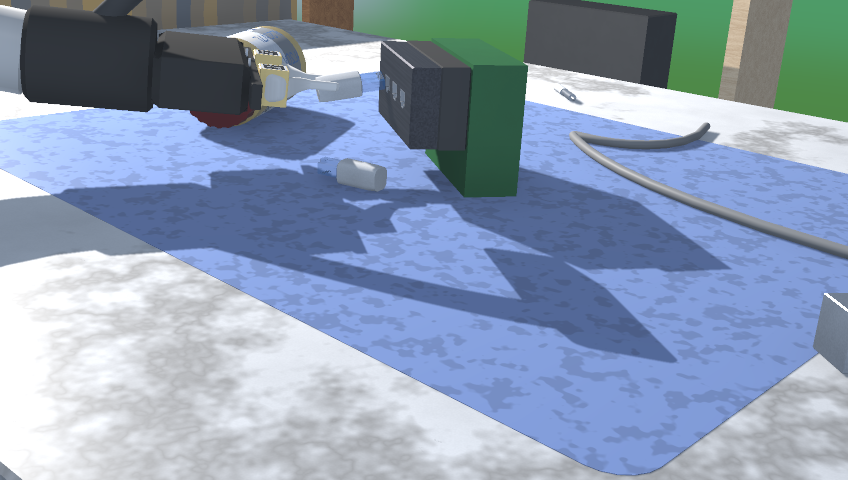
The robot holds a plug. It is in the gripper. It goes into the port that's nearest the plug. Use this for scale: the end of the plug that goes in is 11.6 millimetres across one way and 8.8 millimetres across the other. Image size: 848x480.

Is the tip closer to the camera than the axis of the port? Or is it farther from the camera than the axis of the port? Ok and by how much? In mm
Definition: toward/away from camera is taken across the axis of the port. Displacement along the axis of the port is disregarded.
Can't tell exactly from this view: somewhere between 0.0 mm and 14.0 mm farther. I'd look again from closer, or from another side.
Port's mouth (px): (387, 82)
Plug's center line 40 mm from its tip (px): (321, 89)
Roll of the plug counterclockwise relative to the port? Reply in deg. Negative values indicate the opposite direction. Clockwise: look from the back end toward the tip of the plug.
-23
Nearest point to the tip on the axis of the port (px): (385, 82)
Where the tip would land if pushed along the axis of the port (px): (385, 79)
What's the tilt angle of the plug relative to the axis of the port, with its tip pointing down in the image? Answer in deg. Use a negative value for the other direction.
-9
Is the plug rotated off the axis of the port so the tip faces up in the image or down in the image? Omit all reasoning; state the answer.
Up
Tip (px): (383, 79)
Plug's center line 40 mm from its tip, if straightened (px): (320, 79)
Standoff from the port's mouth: 1.6 mm
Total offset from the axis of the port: 6.3 mm
